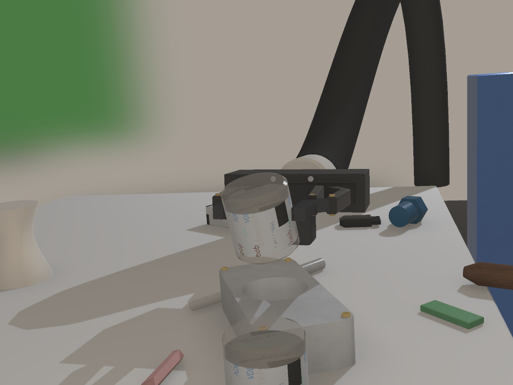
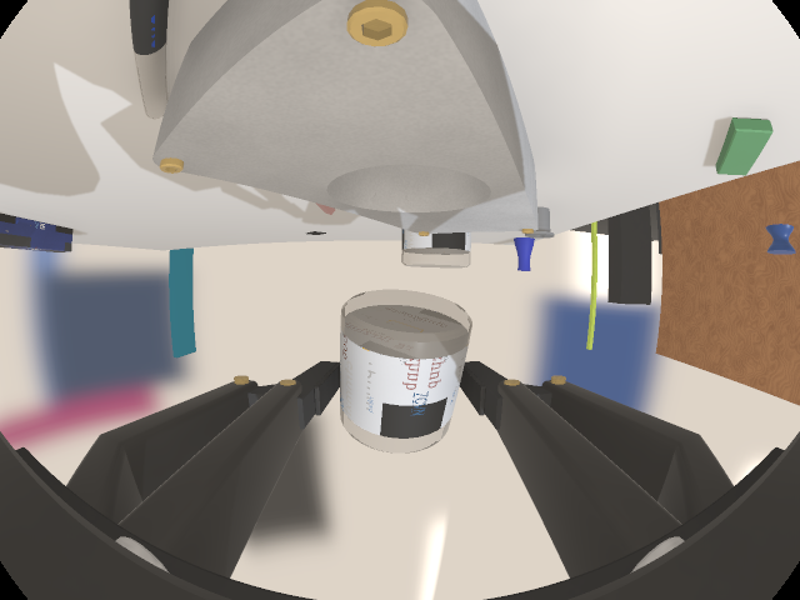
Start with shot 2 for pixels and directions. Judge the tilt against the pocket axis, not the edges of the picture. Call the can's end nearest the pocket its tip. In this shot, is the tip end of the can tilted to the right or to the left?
It's tilted to the right.
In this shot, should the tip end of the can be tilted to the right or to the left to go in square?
It should be tilted to the left.
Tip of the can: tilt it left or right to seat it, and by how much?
Left by 5°
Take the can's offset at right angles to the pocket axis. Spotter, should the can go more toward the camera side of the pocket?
Yes
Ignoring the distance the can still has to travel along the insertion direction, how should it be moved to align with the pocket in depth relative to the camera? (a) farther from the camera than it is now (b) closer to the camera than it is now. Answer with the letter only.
b
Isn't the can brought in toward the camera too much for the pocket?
No
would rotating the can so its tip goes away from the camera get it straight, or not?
yes
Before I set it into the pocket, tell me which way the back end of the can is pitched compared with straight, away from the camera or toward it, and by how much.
Away from the camera by 14°
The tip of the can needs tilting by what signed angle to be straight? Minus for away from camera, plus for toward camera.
-14°
